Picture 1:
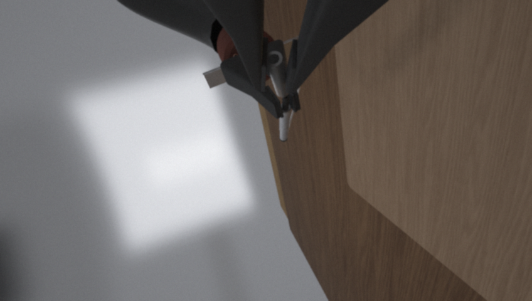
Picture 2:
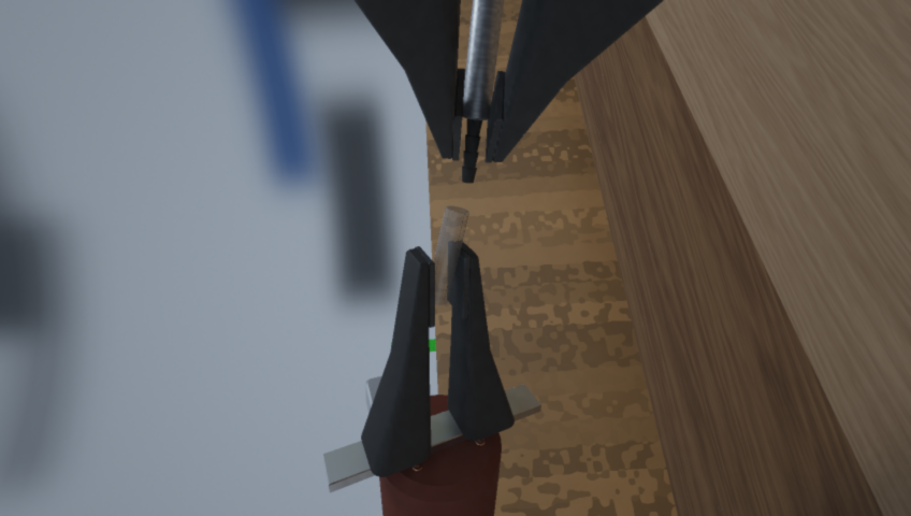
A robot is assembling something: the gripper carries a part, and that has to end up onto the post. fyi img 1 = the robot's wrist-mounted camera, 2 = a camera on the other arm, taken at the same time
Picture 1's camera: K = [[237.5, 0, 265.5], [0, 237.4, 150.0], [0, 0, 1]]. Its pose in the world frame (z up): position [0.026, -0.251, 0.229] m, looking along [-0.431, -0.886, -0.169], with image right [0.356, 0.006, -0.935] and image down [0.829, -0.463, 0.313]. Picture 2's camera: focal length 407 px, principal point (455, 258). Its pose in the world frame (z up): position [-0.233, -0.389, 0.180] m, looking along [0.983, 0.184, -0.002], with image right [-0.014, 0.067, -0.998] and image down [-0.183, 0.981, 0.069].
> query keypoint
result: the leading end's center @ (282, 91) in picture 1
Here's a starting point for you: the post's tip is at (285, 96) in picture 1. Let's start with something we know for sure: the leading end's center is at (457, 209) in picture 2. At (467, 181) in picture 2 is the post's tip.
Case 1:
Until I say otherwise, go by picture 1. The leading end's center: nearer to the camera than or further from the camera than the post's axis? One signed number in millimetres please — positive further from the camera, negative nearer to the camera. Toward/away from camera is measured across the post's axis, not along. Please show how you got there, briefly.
Picture 1: leading end at (282, 91), post at (285, 96)
Picture 2: leading end at (457, 209), post at (467, 181)
Let g be the gap along the axis, d the offset away from picture 1's camera, and s the offset to the right in picture 1
s ≈ -2.4 mm
In picture 1 it looks 3.4 mm out along the axis: 0.4 g + 0.92 d + 0.01 s = 3.4
In picture 2 it looks 10.8 mm out along the axis: 0.97 g + 0.21 d - 0.11 s = 10.8
Solving: g = 11.1 mm, d = -1.1 mm
Answer: -1.1
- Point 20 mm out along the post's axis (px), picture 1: (286, 83)
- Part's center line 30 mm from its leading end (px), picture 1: (276, 68)
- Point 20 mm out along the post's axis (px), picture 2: (462, 231)
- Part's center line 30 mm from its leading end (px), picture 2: (441, 279)
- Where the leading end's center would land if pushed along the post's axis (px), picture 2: (460, 181)
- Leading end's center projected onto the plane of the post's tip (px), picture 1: (282, 97)
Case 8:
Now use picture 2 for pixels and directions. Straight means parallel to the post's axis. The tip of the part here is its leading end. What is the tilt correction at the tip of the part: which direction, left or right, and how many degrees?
Left, 7°
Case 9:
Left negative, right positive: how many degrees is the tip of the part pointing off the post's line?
7°
